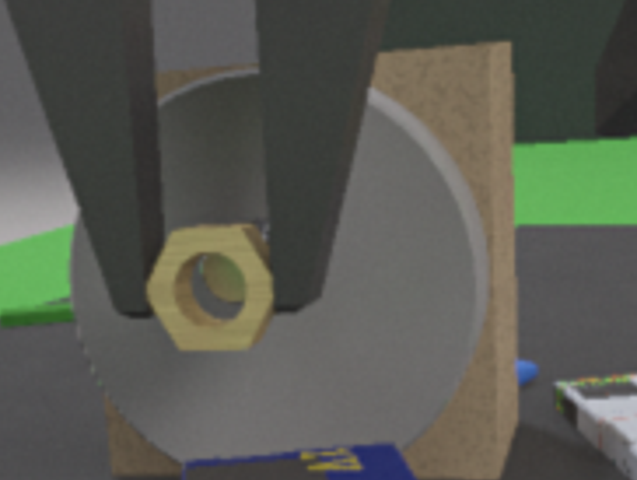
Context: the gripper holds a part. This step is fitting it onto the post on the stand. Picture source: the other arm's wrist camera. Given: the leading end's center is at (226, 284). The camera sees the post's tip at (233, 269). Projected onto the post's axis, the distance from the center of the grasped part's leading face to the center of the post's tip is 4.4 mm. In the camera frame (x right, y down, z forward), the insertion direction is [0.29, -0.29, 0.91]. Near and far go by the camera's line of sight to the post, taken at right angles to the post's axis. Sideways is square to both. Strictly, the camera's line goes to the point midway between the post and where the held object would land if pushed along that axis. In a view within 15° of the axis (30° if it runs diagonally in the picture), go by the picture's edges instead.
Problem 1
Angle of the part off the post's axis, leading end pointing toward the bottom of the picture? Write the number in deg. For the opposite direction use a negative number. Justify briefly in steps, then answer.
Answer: Leading end at (226, 284)
10 mm back along its center line: (210, 290)
If it were straight, that would be at (208, 294)
The difference has a component of 3.2 px toward the top of the picture
At about 6.31 px/mm, that's 3.2 / 6.31 = 0.5 mm
Its back end leans asin(0.5 / 10) = 3° that way, so its leading end points toward the bottom of the picture
Answer: 3
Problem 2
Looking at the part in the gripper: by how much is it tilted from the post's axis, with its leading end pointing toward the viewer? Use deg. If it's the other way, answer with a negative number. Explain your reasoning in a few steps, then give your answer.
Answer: If it were straight, the part would be seen about 20° from end-on
It's seen about 16° from end-on
Its back end leans 20 - 16 = 4° toward the viewer, so its leading end points away from the viewer
Answer: -4
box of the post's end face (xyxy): [200, 235, 265, 303]
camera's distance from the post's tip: 22.5 cm
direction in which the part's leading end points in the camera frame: [0.26, -0.22, 0.94]
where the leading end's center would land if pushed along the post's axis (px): (233, 279)
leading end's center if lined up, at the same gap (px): (225, 274)
